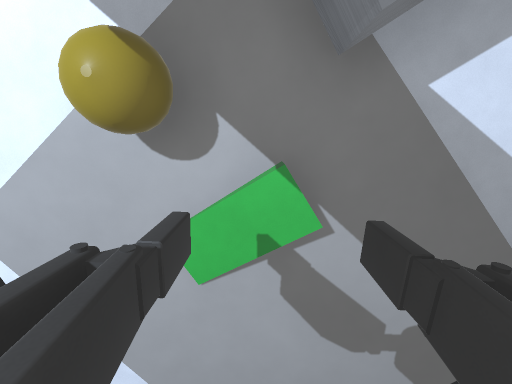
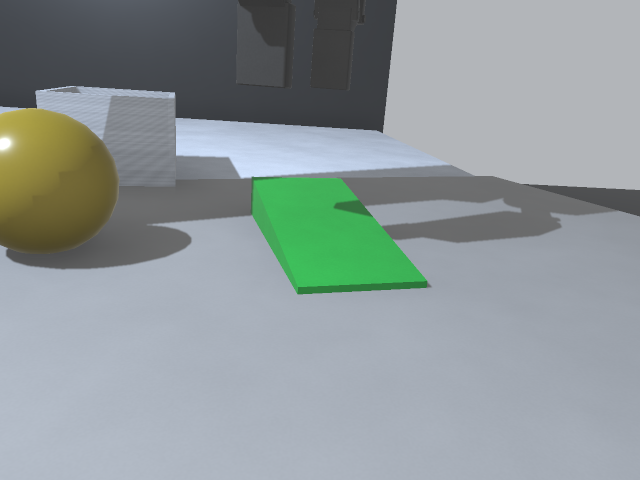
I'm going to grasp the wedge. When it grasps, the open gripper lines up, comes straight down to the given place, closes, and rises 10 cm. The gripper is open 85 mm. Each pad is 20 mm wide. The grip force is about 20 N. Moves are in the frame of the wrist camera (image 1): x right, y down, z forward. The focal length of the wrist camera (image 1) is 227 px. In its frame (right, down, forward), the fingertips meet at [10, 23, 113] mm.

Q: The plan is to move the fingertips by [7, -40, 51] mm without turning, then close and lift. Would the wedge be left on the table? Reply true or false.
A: true
